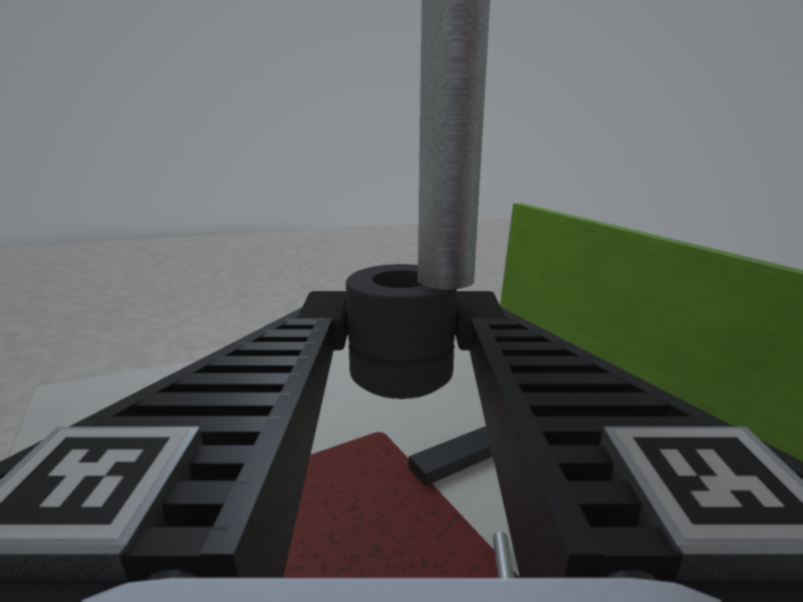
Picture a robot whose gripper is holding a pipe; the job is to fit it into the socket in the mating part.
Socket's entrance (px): [401, 278]
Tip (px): [445, 280]
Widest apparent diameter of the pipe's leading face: 56 px
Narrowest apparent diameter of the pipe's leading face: 17 px
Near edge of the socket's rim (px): [399, 288]
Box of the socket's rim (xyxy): [371, 270, 431, 288]
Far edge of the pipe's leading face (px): [444, 272]
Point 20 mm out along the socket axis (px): [401, 185]
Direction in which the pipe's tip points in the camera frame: [0.00, 0.94, 0.34]
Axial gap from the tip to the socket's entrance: 0.2 mm
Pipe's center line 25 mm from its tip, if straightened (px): [449, 159]
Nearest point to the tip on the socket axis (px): [401, 277]
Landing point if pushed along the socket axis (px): [445, 281]

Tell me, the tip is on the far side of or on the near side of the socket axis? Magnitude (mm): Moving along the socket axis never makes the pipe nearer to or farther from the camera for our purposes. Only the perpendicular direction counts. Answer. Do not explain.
1.6 mm to the near side

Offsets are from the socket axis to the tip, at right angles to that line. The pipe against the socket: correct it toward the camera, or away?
away
